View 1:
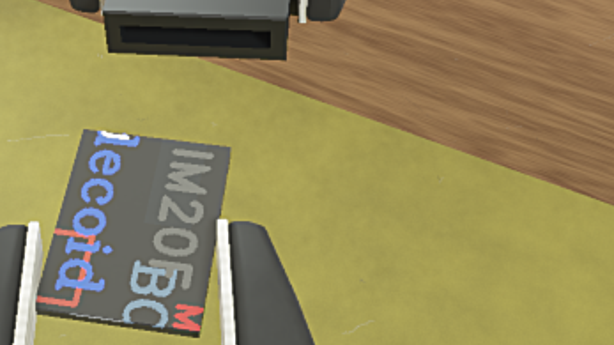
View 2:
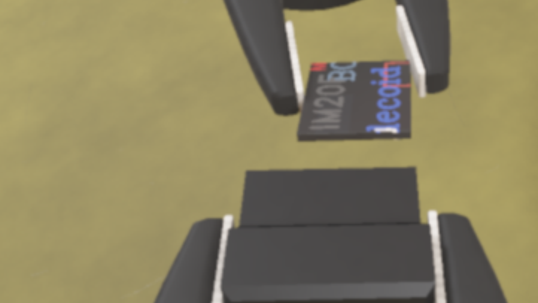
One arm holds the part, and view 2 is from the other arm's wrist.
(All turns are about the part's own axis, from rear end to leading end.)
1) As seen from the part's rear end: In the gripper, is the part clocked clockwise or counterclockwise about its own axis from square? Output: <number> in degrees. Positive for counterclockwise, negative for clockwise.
+2
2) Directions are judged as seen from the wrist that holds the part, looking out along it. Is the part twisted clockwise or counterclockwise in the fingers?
Counterclockwise
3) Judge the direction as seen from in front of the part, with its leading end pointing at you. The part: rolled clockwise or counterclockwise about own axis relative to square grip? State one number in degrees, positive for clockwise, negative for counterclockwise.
+2
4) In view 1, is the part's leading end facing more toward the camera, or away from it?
Away
